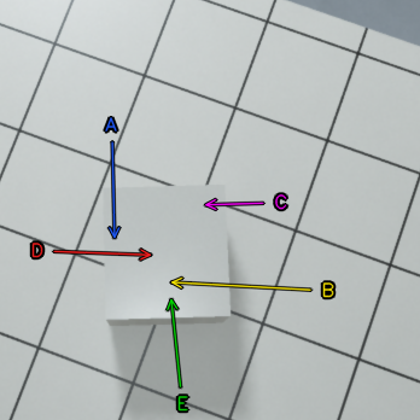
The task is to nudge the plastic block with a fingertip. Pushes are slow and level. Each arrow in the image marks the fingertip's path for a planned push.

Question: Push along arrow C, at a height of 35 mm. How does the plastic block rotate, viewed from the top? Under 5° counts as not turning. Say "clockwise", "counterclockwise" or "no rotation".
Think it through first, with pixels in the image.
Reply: The push goes from (263, 203) to (206, 204).
In the image, it goes mostly left.
The center of mass is at (165, 258).
The push's line passes above the center of mass.
Pushing left, above the center of mass, turns it counterclockwise.
Answer: counterclockwise
